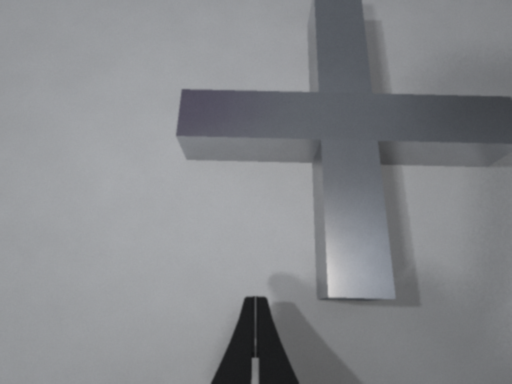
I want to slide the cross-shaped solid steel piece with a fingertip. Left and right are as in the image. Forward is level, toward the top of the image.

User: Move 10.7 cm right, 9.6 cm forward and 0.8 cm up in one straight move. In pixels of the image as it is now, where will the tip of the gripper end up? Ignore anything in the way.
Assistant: (476, 90)

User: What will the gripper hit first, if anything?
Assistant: The cross-shaped solid steel piece

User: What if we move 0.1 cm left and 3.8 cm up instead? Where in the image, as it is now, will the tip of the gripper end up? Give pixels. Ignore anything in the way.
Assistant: (251, 294)

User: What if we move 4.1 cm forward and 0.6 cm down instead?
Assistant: (255, 207)

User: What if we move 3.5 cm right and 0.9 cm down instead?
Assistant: (336, 300)

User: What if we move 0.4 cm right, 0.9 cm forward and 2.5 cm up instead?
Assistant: (268, 270)
